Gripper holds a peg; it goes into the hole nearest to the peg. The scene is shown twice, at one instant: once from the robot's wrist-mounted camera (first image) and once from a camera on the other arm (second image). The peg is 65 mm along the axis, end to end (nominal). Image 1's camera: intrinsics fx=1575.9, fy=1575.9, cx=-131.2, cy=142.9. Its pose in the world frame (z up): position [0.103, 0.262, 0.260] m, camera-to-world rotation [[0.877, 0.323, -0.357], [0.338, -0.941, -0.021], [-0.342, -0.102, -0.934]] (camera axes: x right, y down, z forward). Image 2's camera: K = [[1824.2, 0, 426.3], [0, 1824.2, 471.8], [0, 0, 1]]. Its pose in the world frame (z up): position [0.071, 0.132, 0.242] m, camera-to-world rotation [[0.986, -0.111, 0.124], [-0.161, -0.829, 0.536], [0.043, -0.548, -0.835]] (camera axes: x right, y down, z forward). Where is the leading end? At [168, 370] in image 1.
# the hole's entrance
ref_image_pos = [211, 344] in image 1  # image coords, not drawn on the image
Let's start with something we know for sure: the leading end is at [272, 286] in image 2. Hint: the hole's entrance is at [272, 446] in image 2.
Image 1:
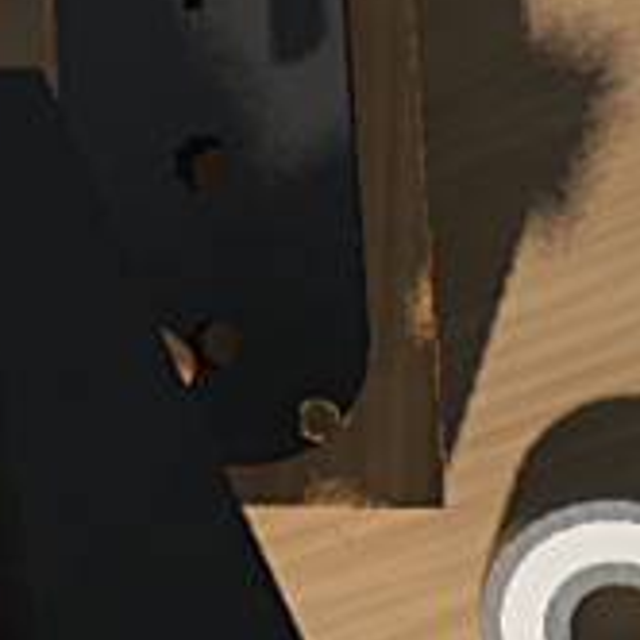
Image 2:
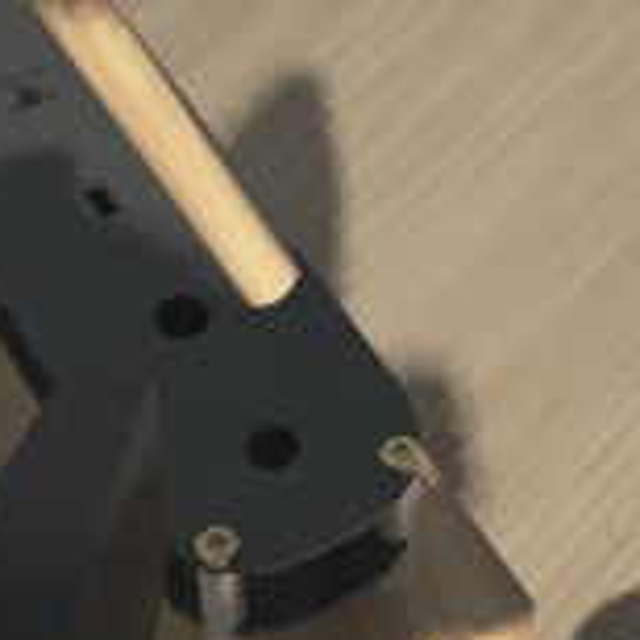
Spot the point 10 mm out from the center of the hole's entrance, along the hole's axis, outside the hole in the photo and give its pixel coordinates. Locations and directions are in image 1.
[199, 346]

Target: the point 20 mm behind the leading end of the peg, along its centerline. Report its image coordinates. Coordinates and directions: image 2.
[166, 136]

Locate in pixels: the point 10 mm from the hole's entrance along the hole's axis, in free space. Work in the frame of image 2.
[269, 395]

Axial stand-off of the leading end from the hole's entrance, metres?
0.031 m

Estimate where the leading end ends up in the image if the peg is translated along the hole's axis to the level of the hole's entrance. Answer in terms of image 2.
[280, 459]

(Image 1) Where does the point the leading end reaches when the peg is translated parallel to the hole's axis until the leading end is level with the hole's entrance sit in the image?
[212, 361]

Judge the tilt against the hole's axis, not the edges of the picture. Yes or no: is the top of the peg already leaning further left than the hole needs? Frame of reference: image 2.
yes

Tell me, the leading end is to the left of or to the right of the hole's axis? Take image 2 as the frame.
Right

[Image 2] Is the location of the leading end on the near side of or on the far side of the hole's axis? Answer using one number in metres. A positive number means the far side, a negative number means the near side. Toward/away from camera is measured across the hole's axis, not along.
-0.002

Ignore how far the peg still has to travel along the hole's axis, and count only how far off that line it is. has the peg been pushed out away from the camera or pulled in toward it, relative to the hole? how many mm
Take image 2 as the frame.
pulled in toward the camera, 2 mm

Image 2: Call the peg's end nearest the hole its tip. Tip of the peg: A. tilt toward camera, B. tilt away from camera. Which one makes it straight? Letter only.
B

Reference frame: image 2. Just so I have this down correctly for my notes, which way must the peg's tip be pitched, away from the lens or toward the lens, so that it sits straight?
Away

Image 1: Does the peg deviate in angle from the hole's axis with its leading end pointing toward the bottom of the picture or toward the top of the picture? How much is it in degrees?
Can't tell exactly from this view: somewhere between 6° down and 40° down. I'd look again from closer, or from another side.
